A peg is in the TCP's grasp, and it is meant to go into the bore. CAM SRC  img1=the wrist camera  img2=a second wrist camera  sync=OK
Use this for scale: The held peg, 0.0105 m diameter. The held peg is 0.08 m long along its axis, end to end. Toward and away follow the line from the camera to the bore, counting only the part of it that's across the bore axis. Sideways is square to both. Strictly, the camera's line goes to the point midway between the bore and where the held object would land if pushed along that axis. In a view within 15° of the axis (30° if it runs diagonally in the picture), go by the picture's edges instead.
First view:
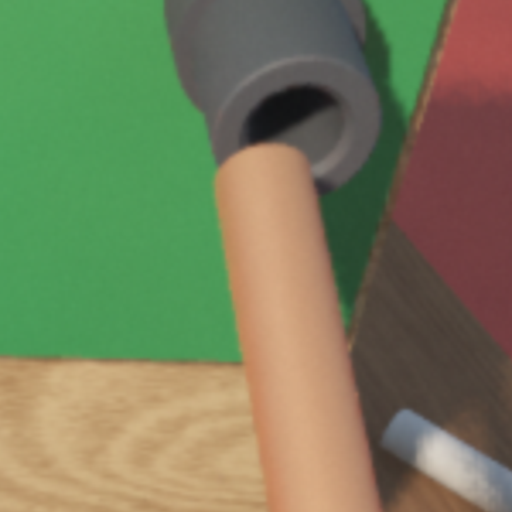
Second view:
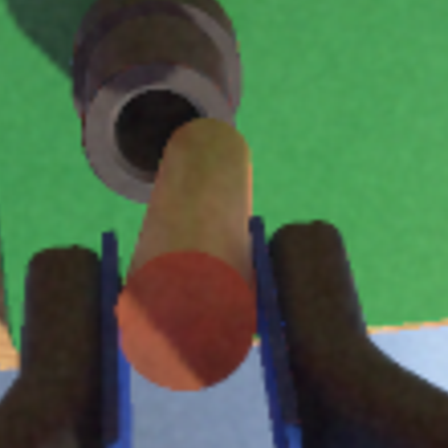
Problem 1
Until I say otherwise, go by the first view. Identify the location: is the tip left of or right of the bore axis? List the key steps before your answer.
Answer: Tip at (262, 178), bore at (296, 135)
Gap along the axis ≈ 9.7 mm
Pushed straight in, it lands at (249, 129)
Its miss has a component of 44.6 px left
Scale that way ≈ 9.1 px/mm
Offset = 44.6 / 9.1 = 4.9 mm
Answer: left
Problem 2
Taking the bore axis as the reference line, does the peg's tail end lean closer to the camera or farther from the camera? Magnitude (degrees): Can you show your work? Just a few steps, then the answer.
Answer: If it were straight, the peg would be seen about 36° from end-on
It's seen about 49° from end-on
Its tail end leans 49 - 36 = 13° farther from the camera, so its tip points closer to the camera
Answer: 13° farther
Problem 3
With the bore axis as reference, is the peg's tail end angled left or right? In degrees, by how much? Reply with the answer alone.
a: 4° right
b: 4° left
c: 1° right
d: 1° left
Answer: b
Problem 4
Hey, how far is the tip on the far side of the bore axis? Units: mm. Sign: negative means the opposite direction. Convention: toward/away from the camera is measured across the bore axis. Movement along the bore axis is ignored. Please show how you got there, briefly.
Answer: The first view: tip at (262, 178), bore at (296, 135)
The second view: tip at (207, 162), bore at (158, 134)
Let g be the gap along the axis, d the offset away from the first view's camera, and s the offset to the right in the first view
s ≈ -4.9 mm
In the first view it looks 3.1 mm out along the axis: 0.57 g + 0.82 d + 0.02 s = 3.1
In the second view it looks 3.5 mm out along the axis: 0.36 g - 0.82 d + 0.44 s = 3.5
Solving: g = 9.5 mm, d = -2.7 mm
Answer: -2.7
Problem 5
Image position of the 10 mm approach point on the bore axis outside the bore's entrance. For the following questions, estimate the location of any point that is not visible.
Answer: (312, 185)
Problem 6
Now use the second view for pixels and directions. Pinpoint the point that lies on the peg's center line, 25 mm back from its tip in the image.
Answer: (202, 197)
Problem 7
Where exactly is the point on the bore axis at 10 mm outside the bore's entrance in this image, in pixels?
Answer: (159, 164)
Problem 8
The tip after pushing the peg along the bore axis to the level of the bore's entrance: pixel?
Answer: (204, 133)
